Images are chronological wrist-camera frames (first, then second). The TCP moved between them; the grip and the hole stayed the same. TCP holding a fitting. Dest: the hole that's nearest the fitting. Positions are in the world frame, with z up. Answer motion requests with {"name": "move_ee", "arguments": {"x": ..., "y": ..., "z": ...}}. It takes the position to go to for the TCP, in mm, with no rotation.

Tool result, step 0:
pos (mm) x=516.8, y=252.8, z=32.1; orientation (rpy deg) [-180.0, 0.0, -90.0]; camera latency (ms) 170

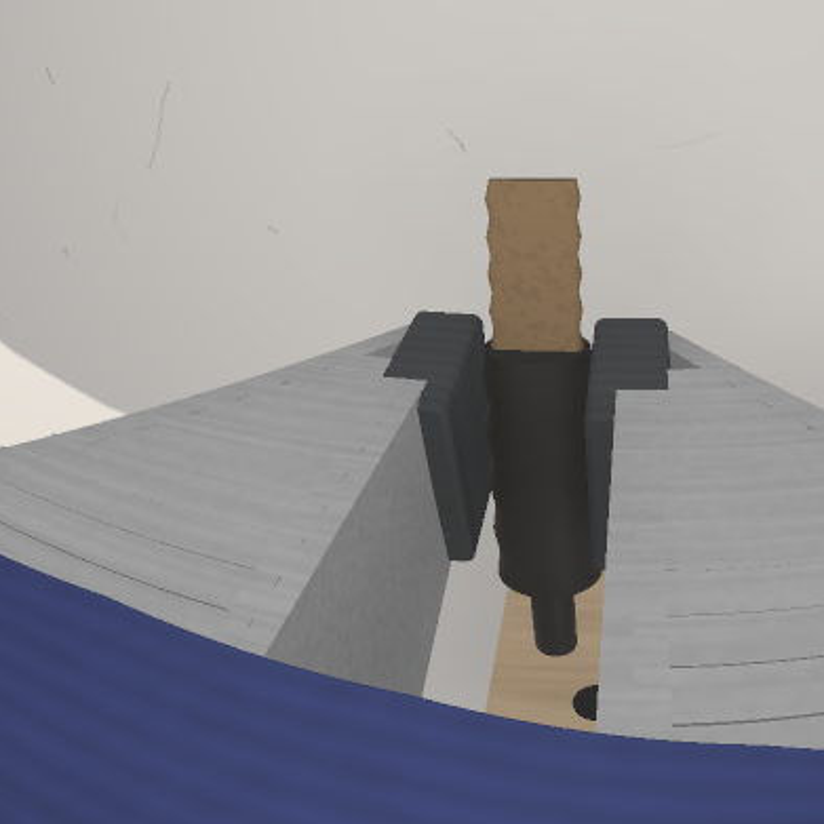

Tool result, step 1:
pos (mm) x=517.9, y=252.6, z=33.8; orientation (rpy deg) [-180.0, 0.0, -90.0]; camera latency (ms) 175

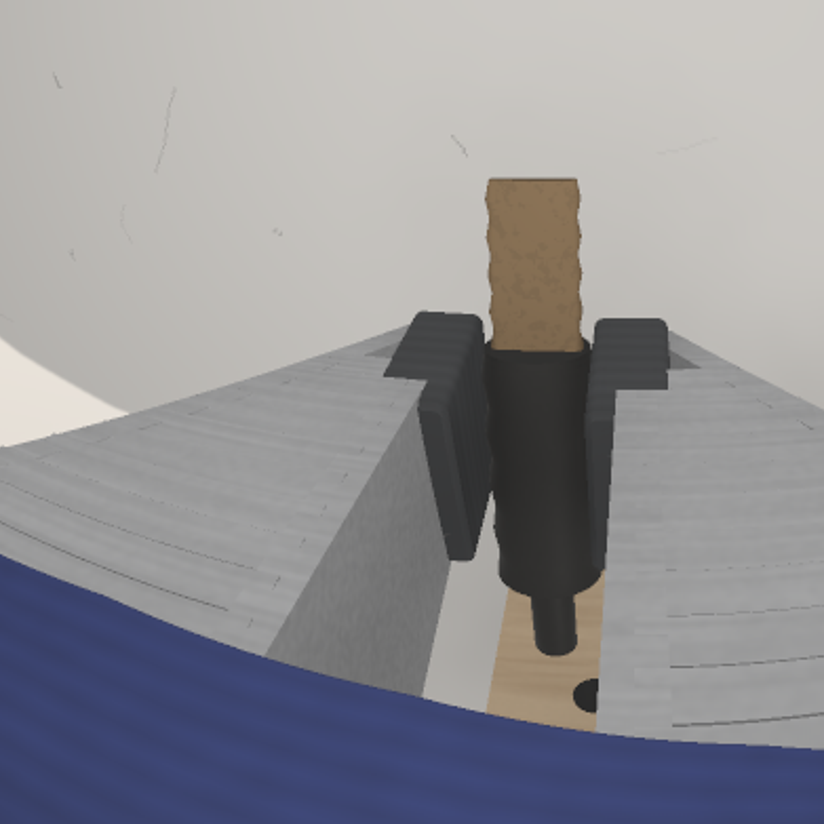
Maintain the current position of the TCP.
{"name": "move_ee", "arguments": {"x": 517.9, "y": 252.6, "z": 33.8}}
